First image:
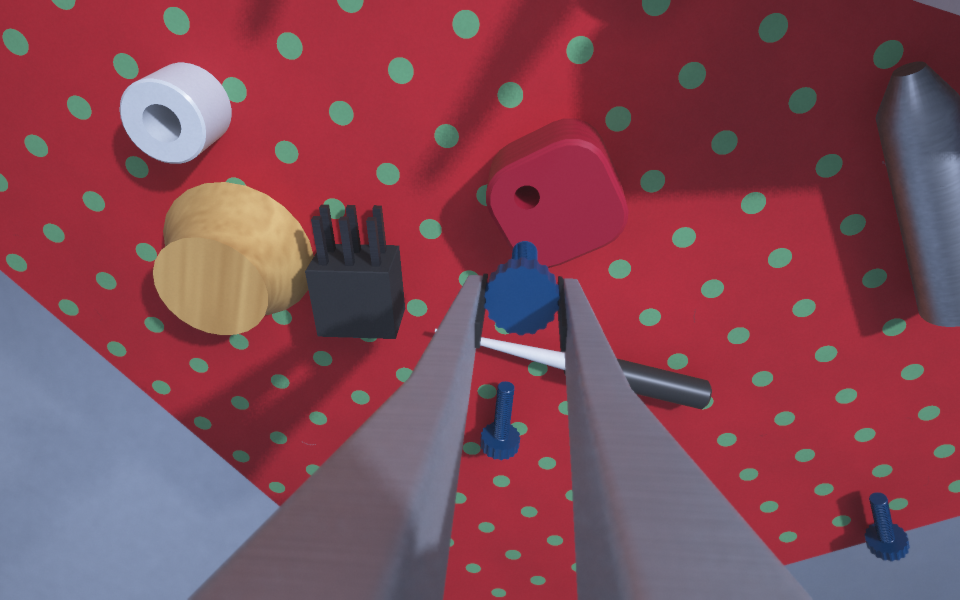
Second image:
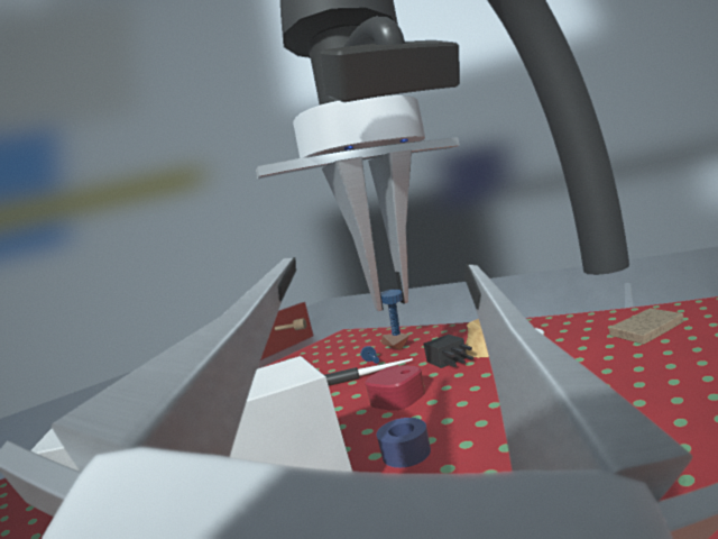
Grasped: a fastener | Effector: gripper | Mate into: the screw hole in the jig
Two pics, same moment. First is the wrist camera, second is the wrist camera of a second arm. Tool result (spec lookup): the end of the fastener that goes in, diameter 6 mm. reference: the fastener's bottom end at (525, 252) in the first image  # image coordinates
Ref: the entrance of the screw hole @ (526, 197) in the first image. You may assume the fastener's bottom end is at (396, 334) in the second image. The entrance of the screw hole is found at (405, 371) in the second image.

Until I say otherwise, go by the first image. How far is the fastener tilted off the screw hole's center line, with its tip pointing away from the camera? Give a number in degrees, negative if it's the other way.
10
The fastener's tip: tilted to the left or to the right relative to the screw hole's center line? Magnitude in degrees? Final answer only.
1 deg right
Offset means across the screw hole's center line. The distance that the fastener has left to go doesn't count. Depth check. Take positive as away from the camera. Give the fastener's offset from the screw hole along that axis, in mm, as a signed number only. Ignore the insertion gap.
+2
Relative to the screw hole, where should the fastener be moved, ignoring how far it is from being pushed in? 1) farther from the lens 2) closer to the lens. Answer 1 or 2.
2
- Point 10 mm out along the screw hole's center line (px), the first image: (526, 214)
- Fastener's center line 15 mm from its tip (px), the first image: (523, 275)
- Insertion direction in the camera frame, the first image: [0.08, -0.55, 0.83]
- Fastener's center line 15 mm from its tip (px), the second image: (393, 312)
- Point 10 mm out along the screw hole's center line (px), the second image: (402, 358)
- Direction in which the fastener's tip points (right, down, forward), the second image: [0.16, 0.96, 0.24]
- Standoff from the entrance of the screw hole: 27 mm
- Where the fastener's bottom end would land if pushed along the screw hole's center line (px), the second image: (404, 371)
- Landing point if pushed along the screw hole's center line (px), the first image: (526, 203)
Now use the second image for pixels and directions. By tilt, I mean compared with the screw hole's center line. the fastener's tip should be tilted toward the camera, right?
yes
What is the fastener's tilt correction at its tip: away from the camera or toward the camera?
The tip needs 9° toward the camera.
